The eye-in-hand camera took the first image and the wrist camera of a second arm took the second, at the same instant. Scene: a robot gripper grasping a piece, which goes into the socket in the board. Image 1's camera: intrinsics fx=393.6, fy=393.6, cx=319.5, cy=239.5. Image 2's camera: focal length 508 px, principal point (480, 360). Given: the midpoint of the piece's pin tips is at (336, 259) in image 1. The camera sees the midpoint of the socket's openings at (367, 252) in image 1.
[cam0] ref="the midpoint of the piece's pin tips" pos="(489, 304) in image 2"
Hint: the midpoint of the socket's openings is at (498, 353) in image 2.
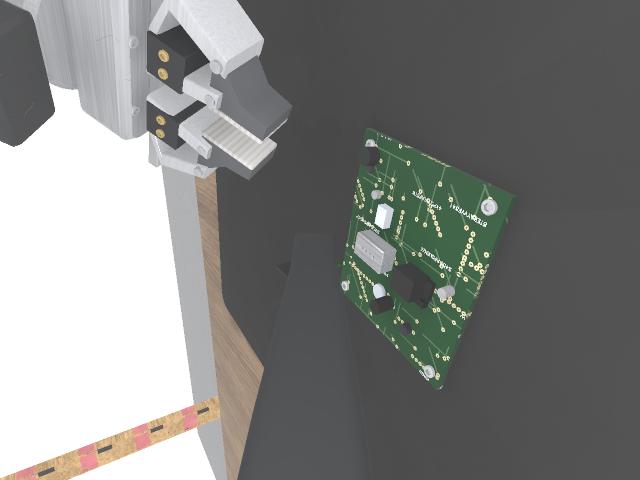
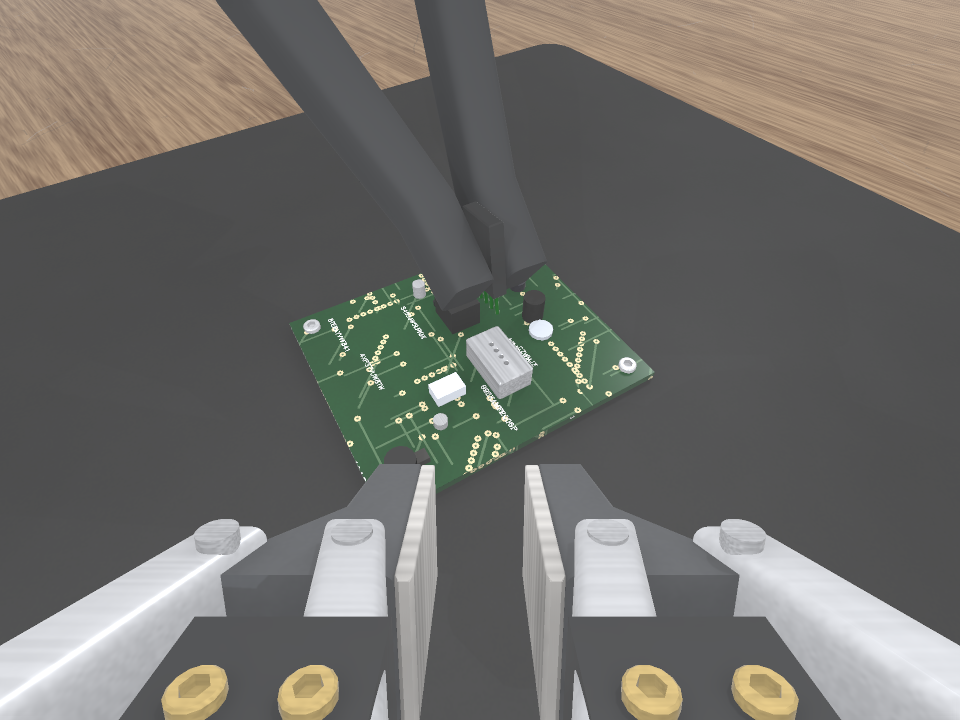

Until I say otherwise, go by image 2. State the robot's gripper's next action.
Swing the piece's tail end 4° right and 6° closer to the camera, pivoting on its tip. Shift the piece 2.9 mm right and 0.6 mm closer to the camera. Then guide it straight in.
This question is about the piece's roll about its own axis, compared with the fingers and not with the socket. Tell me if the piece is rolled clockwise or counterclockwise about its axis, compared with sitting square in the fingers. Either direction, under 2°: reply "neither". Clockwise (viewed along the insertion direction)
neither
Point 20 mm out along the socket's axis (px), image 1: (327, 262)
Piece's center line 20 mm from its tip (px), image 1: (294, 273)
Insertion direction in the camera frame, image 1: [0.85, -0.18, 0.49]
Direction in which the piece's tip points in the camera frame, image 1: [0.78, -0.23, 0.58]
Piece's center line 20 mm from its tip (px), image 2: (483, 233)
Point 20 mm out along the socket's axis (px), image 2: (501, 300)
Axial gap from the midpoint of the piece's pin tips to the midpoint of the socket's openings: 17.6 mm
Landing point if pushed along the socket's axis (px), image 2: (488, 351)
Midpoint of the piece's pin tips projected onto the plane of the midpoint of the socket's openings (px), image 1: (371, 251)
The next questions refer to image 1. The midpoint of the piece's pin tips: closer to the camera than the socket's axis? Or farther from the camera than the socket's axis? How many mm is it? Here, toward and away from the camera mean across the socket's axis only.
Closer, 3.0 mm
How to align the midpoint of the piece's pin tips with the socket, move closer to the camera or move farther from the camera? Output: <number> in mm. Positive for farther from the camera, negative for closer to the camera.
+3.0
